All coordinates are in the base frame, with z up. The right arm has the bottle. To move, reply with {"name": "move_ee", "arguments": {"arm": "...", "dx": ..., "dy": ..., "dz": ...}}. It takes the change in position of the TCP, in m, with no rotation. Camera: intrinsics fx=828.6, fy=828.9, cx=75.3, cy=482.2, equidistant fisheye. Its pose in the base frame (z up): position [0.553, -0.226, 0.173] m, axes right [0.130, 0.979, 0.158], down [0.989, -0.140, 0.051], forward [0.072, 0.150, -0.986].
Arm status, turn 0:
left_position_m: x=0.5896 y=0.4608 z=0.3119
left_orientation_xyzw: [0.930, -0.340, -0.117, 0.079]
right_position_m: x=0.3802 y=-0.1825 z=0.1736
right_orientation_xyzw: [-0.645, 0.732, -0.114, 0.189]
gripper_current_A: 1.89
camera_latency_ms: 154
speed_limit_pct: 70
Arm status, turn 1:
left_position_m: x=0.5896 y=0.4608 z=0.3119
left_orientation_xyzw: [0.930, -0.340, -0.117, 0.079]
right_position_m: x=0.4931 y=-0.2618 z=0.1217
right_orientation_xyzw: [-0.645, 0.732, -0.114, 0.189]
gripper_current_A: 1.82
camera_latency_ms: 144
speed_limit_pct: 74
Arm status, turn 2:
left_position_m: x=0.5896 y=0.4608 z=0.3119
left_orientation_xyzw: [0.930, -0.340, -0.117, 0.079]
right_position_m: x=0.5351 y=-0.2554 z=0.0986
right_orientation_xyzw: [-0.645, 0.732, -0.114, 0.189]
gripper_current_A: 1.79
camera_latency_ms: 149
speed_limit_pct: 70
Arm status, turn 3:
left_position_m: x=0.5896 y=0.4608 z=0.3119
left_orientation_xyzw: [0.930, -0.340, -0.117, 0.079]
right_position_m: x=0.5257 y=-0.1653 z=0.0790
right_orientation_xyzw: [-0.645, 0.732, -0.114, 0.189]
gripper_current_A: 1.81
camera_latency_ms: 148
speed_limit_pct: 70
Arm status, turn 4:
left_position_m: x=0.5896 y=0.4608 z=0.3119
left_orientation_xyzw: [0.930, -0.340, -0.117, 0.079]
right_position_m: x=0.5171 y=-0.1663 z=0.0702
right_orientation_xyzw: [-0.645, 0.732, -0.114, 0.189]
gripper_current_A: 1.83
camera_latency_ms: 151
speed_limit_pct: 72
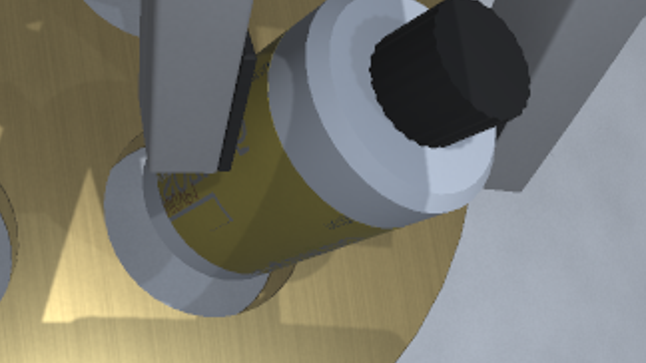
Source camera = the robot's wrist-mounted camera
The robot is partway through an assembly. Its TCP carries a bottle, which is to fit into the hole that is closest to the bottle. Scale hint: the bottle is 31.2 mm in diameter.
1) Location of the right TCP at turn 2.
x=0.5351 y=-0.2554 z=0.0986
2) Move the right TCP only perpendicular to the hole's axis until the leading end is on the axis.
{"name": "move_ee", "arguments": {"arm": "right", "dx": 0.0000, "dy": 0.0016, "dz": 0.0000}}
